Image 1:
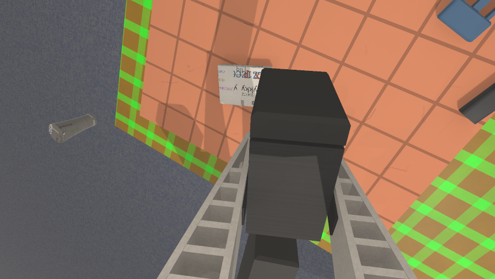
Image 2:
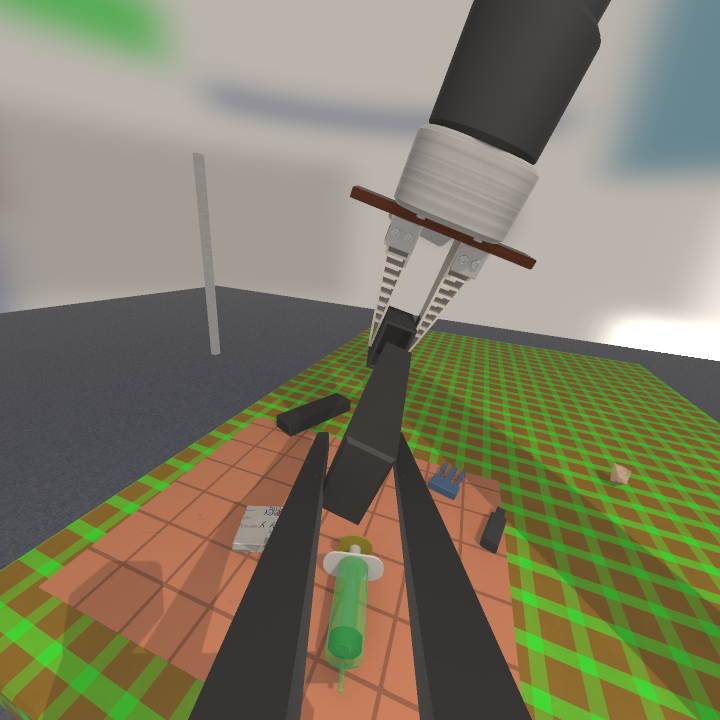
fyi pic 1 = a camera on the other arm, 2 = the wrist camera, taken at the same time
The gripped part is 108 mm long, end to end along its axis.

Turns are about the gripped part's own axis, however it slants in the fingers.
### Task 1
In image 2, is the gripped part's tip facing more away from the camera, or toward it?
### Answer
Away
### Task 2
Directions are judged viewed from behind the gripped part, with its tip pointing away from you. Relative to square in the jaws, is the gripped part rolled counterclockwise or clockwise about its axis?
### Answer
Clockwise
